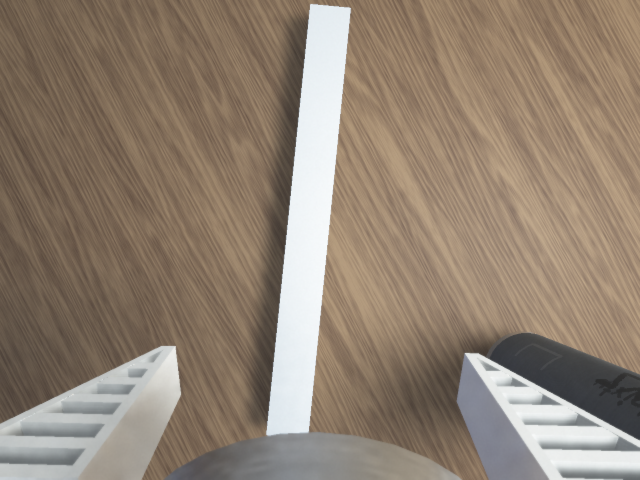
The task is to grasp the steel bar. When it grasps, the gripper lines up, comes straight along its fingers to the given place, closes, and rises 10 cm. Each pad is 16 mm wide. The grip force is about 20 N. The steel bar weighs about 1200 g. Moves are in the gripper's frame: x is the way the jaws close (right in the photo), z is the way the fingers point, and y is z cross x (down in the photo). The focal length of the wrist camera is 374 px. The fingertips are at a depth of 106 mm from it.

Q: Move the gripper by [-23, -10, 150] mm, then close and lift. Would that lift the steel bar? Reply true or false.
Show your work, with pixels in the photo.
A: Open fingertips: [227, 208] and [349, 211]
Their height above the table: 10 mm
Way in: clear.
The fingers overlap it by 15 mm from their tips.
Width at the pads: 25 mm
Once gripped, the pads press on it head-on.
Weight: about 1200 g
Center of mass: [309, 219]
The pads can hold that.
Answer: true
